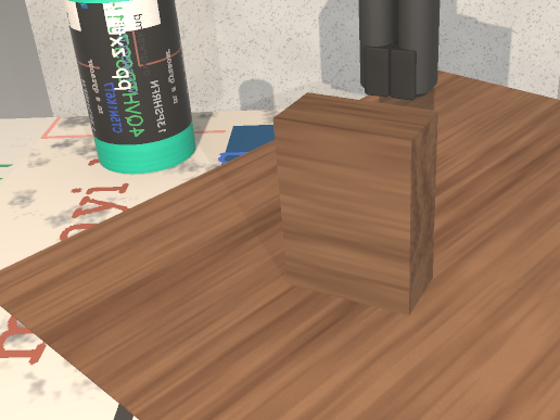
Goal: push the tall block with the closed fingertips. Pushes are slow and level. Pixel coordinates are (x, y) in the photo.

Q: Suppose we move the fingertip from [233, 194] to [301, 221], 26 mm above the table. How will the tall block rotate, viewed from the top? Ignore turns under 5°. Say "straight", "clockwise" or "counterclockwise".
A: counterclockwise

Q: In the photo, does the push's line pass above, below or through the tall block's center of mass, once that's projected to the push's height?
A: Below it

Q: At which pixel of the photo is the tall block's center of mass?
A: [357, 203]

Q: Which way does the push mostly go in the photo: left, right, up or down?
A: right
